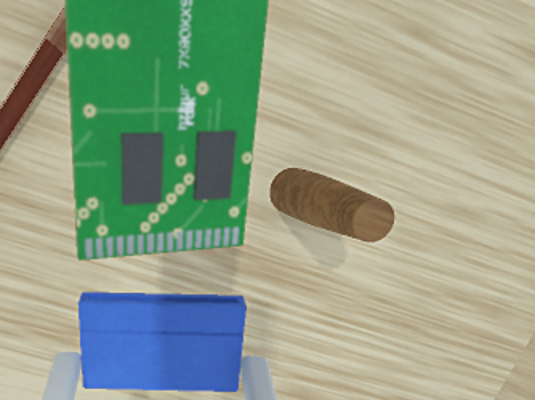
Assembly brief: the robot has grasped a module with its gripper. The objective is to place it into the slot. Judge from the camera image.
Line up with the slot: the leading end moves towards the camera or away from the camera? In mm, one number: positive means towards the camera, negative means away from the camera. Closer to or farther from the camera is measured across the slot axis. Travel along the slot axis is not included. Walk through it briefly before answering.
Leading end at [163, 251], slot at [162, 298]
Gap along the axis ≈ 17.2 mm
Pushed straight in, it lands at [161, 331]
Its miss has a component of 32.6 px towards the camera
Scale that way ≈ 1.81 px/mm
Offset = 32.6 / 1.81 = 18.0 mm
So: -18.0

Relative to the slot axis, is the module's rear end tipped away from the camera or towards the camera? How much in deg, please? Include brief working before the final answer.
If it were straight, the module would be seen about 72° from end-on
It's seen about 72° from end-on
Its rear end leans 72 - 72 = 0°
So: 0 degrees

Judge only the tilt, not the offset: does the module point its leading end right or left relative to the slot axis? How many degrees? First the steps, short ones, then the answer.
Leading end at [163, 251]
30 mm back along its center line: [168, 79]
If it were straight, that would be at [167, 79]
The difference has a component of 1.6 px right
At about 5.92 px/mm, that's 1.6 / 5.92 = 0.3 mm
Its rear end leans asin(0.3 / 30) = 1° that way, so its leading end points left
So: 1 degree left

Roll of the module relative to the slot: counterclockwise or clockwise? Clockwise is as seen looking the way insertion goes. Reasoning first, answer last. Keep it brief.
Across its leading end, its midline runs from [77, 259] to [241, 244]
Matched to the slot, that would run from [76, 249] to [250, 254]
So it's rolled about 21° counterclockwise
So: counterclockwise
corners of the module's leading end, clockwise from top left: [77, 258], [239, 243], [243, 245], [78, 260]
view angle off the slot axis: 68 degrees
